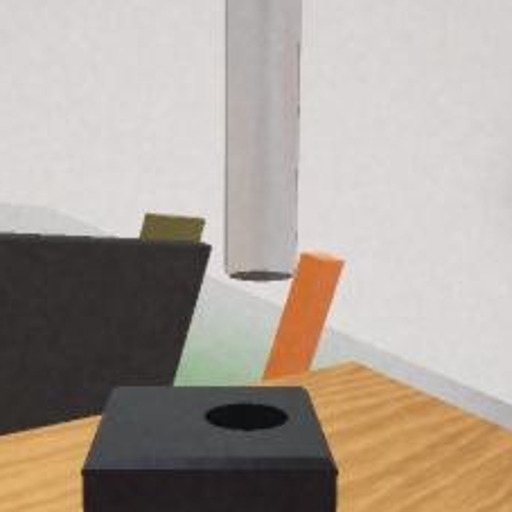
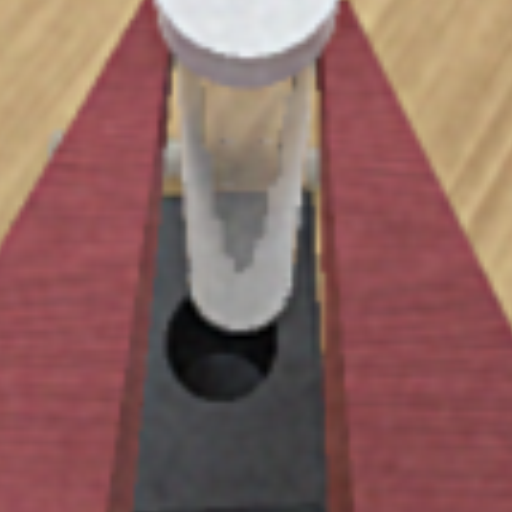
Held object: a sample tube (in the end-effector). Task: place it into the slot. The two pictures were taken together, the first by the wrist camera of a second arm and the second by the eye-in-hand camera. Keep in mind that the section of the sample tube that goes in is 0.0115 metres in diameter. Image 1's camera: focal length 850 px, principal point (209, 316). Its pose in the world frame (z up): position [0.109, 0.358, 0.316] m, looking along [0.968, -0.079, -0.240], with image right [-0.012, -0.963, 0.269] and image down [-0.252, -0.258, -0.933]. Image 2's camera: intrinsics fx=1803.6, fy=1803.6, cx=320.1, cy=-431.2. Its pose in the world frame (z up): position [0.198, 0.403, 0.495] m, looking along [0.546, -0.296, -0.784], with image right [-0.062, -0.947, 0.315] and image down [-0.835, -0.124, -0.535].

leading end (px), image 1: (260, 276)
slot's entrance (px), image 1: (246, 416)
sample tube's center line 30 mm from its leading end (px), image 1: (262, 83)
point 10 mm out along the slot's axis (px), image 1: (246, 358)
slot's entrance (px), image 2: (221, 341)
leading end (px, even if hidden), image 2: (240, 277)
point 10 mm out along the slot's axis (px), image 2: (221, 321)
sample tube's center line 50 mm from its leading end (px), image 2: (244, 129)
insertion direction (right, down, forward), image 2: [-0.05, 0.58, 0.81]
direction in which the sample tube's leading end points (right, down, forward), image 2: [-0.04, 0.58, 0.81]
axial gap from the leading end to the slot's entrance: 23.3 mm
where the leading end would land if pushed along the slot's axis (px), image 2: (238, 328)
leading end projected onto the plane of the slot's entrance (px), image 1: (258, 413)

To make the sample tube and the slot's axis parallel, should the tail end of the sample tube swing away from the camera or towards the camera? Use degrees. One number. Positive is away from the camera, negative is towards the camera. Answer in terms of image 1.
0

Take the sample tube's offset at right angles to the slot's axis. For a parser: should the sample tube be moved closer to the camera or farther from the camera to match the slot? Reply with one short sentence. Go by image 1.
It should be moved closer to the camera.

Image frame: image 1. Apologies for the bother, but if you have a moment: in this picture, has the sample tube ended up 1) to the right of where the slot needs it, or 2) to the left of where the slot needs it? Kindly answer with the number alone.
1

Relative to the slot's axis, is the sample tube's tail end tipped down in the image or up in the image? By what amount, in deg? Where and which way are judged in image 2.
0°

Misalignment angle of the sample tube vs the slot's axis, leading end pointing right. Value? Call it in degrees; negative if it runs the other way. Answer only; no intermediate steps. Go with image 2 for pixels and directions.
0

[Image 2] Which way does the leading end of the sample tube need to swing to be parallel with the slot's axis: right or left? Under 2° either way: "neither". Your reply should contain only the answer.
neither
